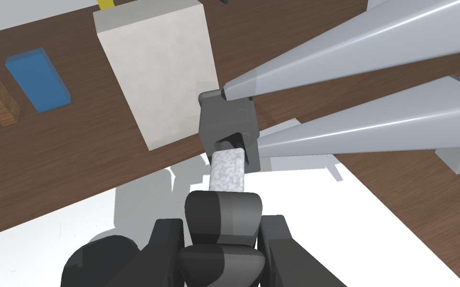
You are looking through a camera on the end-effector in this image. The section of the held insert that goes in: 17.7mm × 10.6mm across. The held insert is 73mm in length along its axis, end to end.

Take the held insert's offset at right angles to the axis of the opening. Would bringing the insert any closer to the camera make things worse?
Yes
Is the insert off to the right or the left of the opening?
It's off to the left.
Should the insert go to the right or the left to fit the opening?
It should go to the right.
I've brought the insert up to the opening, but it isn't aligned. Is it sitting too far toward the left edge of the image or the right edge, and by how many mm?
The left edge, 1 mm
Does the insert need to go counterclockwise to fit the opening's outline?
Yes
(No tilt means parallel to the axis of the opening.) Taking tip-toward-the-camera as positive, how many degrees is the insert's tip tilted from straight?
11 degrees
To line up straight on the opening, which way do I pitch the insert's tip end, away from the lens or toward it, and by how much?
Away from the lens, 11°
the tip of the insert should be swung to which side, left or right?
left
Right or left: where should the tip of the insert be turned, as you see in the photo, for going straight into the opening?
left
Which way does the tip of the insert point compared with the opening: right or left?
Right
